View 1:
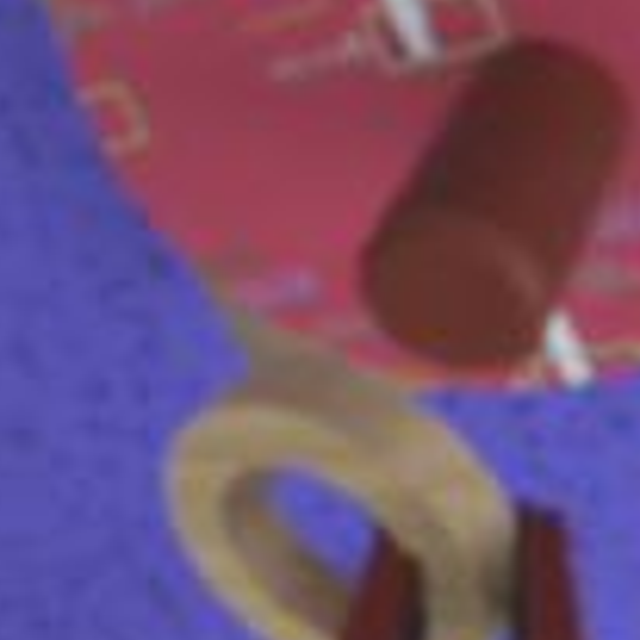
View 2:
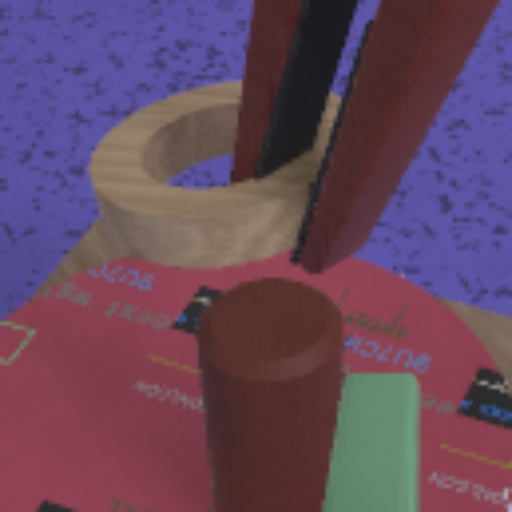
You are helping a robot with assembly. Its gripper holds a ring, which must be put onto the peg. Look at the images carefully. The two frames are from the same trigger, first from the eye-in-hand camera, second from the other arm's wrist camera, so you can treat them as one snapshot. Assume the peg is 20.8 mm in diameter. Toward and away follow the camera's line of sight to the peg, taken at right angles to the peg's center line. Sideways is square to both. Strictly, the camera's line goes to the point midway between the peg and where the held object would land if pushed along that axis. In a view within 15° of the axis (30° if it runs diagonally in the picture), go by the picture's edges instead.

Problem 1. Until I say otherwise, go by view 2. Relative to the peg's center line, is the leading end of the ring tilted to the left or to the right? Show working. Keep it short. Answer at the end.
Leading end at (234, 194)
10 mm back along its center line: (219, 126)
If it were straight, that would be at (230, 132)
The difference has a component of 10.2 px to the left
At about 8.06 px/mm, that's 10.2 / 8.06 = 1.3 mm
Its back end leans asin(1.3 / 10) = 7° that way, so its leading end points to the right
Answer: Right

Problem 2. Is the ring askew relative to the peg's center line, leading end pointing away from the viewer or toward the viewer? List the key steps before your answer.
Leading end at (234, 194)
10 mm back along its center line: (219, 126)
If it were straight, that would be at (230, 132)
The difference has a component of 7.5 px away from the viewer
At about 4.84 px/mm, that's 7.5 / 4.84 = 1.5 mm
Its back end leans asin(1.5 / 10) = 9° that way, so its leading end points toward the viewer
Answer: Toward

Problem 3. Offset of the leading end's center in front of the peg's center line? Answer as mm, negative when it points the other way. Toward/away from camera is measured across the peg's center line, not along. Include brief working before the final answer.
View 2: leading end at (234, 194), peg at (269, 318)
View 1: leading end at (363, 506), peg at (446, 306)
Let g be the gap along the axis, d the offset away from view 2's camera, and s the offset to the right in view 2
s ≈ -3.6 mm
In view 2 it looks 16.3 mm out along the axis: 0.72 g + 0.69 d + 0.01 s = 16.3
In view 1 it looks 1.6 mm across the axis (right is positive): -0.96 d + 0.27 s = 1.6
Solving: g = 25.3 mm, d = -2.7 mm
Answer: 2.7

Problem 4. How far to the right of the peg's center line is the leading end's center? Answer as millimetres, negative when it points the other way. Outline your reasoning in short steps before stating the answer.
Leading end at (234, 194), peg at (269, 318)
Gap along the axis ≈ 25.2 mm
Pushed straight on, it lands at (244, 333)
Its miss has a component of 25.7 px to the left
Scale that way ≈ 7.19 px/mm
Offset = 25.7 / 7.19 = 3.6 mm
Answer: -3.6
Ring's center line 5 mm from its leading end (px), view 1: (334, 541)
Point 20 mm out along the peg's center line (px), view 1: (380, 434)
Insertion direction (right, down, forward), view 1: [0.23, -0.68, 0.70]
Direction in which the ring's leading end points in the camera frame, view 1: [0.42, -0.63, 0.66]
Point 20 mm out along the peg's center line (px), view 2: (263, 209)
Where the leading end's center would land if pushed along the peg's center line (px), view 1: (446, 340)
